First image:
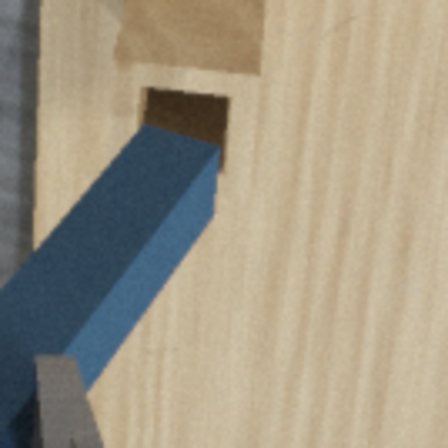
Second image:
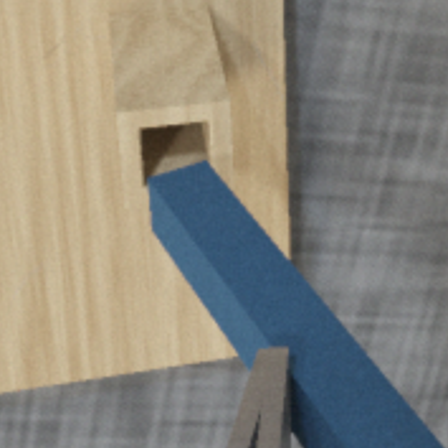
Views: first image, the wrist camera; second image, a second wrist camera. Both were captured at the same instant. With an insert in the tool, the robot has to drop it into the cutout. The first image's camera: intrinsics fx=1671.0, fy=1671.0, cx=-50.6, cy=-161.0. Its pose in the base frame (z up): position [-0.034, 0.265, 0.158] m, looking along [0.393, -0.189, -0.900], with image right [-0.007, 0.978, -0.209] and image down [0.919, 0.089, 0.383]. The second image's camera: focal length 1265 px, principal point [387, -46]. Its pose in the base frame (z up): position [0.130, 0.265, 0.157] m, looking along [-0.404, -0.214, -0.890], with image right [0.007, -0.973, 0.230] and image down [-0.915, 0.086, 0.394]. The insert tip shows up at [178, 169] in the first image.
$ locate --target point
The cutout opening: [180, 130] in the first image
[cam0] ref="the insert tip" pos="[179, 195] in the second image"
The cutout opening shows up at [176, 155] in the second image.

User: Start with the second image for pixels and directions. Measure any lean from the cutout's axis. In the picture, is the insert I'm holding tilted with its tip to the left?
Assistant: Yes
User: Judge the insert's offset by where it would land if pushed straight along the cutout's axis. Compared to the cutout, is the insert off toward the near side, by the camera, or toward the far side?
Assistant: Toward the far side, 1 mm.
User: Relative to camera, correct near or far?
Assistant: Near
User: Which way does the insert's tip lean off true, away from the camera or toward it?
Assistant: Toward
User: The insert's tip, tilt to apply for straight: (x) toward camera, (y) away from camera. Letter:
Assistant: y
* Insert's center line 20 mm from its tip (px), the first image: [77, 298]
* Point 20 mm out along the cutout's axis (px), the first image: [159, 267]
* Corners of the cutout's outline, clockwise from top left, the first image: [138, 87], [229, 97], [222, 173], [134, 162]
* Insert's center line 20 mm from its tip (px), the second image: [256, 297]
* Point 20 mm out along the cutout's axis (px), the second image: [192, 259]
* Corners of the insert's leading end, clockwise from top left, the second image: [147, 177], [206, 159], [209, 211], [151, 230]
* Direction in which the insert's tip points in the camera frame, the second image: [-0.51, -0.36, 0.78]
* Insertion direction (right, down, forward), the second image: [-0.23, -0.39, 0.89]
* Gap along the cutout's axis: 0.007 m
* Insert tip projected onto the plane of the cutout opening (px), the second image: [173, 160]
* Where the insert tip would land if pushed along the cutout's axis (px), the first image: [185, 124]
